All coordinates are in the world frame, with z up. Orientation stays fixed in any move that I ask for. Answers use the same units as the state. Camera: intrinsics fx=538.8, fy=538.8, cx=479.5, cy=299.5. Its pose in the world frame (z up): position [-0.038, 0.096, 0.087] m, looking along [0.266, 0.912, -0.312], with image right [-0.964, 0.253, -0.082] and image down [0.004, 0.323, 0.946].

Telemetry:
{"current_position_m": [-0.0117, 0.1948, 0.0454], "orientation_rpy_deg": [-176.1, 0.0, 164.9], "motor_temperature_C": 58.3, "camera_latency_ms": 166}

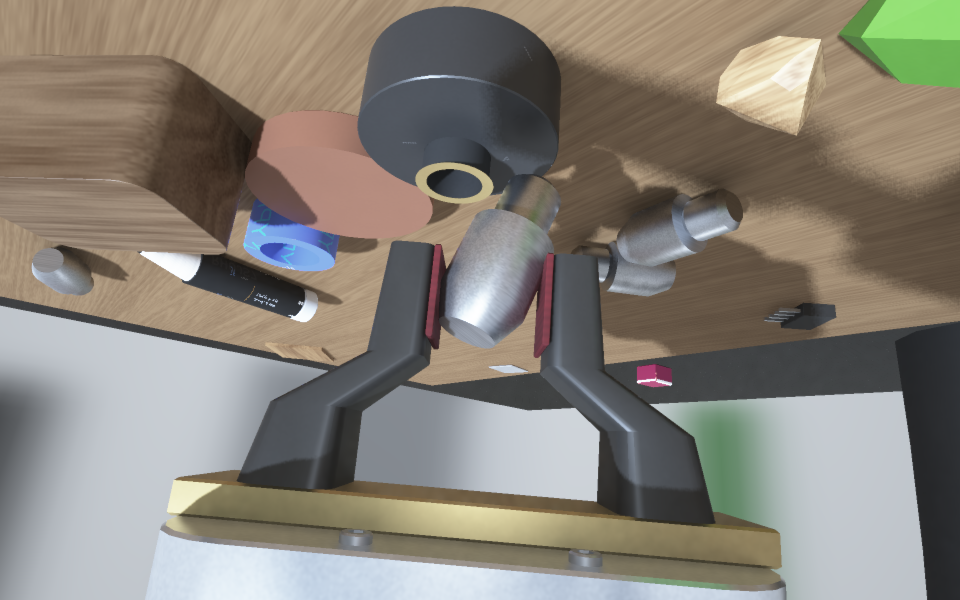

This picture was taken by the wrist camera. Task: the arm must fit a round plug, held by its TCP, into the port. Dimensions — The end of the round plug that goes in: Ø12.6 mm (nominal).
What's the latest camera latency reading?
166 ms
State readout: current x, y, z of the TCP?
[-0.0117, 0.1948, 0.0454]
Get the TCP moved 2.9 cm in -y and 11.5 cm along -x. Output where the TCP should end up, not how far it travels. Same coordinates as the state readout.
[-0.1267, 0.1658, 0.0454]
